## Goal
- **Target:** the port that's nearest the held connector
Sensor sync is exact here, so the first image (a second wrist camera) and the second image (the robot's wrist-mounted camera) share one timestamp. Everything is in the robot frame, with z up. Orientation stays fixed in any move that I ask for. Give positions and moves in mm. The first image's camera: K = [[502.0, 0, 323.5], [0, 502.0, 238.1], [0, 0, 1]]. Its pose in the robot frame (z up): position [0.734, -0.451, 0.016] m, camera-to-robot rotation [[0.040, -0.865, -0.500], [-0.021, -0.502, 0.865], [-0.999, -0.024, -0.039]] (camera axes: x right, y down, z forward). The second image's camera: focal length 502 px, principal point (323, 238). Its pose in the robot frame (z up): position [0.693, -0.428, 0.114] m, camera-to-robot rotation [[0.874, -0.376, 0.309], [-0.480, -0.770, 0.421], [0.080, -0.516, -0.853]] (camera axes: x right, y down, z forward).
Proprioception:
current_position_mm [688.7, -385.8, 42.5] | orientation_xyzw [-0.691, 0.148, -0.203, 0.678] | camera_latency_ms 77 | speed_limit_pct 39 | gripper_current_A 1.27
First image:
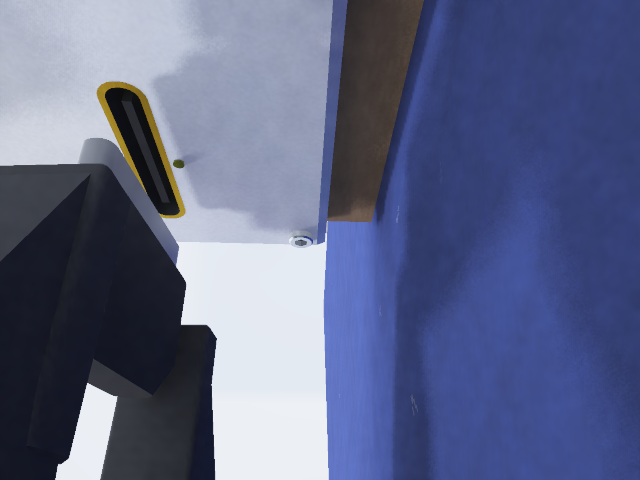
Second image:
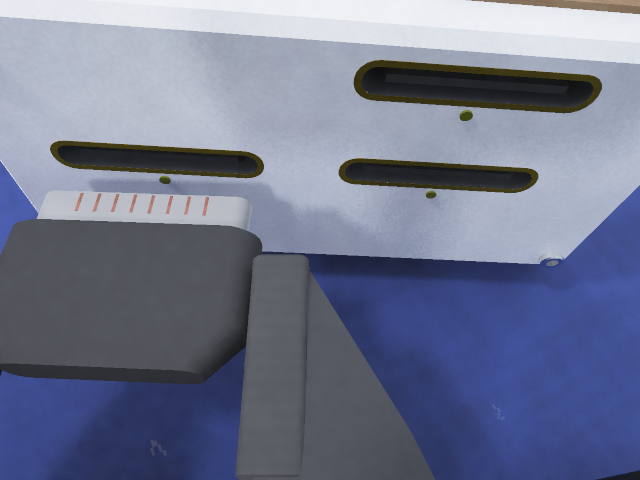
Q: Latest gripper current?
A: 1.27 A
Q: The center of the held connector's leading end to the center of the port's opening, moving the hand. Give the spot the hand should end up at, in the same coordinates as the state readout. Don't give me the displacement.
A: [693.0, -378.1, 42.6]
